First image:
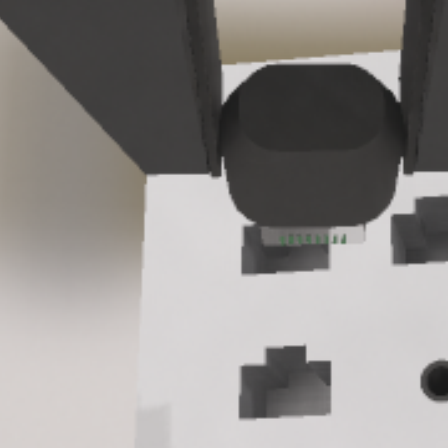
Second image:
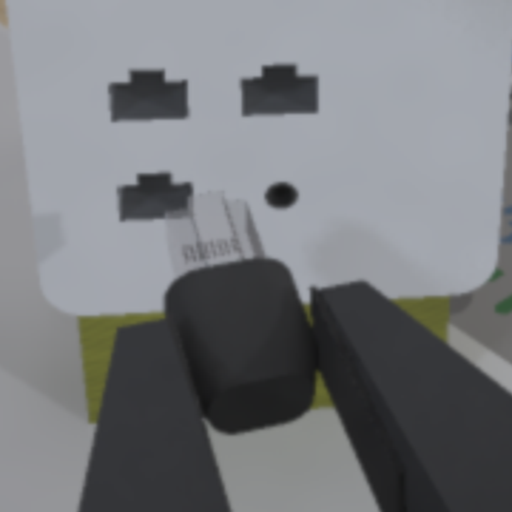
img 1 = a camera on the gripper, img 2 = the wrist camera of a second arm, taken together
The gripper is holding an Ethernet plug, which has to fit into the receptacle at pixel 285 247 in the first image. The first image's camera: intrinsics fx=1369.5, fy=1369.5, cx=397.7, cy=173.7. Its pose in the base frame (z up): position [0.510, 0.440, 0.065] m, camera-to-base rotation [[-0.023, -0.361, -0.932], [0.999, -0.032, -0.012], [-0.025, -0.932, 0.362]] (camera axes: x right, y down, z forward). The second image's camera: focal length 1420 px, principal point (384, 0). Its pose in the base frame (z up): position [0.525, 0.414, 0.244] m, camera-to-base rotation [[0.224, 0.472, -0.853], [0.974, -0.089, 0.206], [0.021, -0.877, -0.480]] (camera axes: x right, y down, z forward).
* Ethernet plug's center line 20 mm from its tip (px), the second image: (235, 318)
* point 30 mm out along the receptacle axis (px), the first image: (230, 167)
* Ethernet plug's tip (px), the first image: (313, 217)
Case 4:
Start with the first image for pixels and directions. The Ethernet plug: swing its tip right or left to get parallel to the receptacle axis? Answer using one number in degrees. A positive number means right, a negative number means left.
+11
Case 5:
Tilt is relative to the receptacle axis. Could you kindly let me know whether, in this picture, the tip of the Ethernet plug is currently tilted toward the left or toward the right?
The tip is tilted toward the left.
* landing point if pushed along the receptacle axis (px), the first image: (349, 278)
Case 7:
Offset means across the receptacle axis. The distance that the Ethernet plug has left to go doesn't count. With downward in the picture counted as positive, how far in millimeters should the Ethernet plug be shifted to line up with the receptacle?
-4.8 mm
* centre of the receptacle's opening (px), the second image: (148, 101)
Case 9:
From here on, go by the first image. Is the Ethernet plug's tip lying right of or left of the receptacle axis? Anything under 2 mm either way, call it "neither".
right
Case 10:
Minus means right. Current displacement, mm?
-8.8 mm
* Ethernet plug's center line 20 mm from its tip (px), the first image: (312, 161)
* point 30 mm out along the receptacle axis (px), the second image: (141, 218)
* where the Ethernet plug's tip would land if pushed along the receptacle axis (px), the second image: (206, 125)
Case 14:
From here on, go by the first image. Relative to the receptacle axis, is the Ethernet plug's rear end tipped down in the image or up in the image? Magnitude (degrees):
3 degrees down
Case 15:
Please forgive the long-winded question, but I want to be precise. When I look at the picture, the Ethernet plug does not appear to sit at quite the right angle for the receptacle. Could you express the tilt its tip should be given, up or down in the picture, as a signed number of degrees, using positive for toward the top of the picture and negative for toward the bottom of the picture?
-3°
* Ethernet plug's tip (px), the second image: (206, 222)
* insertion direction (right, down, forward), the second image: [-0.11, -0.48, 0.87]
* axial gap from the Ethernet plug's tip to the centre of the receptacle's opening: 24.9 mm
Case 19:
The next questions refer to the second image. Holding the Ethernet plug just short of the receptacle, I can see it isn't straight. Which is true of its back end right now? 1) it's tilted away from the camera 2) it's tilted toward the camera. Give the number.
1
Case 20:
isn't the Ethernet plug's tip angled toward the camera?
yes
